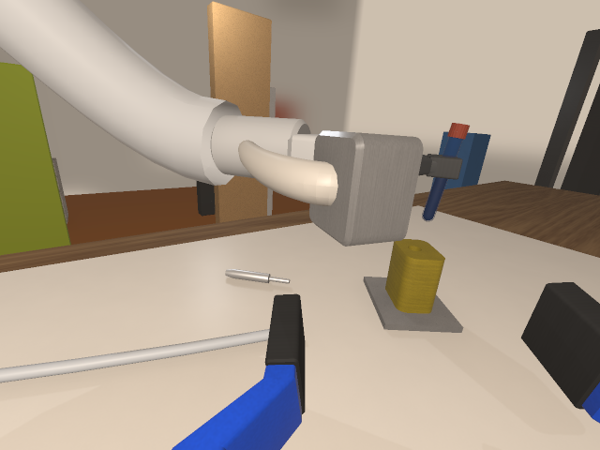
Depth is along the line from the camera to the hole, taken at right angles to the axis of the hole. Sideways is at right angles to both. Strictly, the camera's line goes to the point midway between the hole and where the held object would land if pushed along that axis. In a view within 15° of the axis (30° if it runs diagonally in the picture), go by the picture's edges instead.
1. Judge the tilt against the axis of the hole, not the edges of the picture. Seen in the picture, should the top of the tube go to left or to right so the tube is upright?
left
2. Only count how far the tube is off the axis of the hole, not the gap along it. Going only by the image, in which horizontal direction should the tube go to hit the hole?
Leftward
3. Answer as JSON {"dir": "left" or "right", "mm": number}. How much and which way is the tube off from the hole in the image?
{"dir": "right", "mm": 4}
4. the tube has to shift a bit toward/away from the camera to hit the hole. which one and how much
away, 4 mm
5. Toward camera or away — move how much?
4 mm away from the camera.
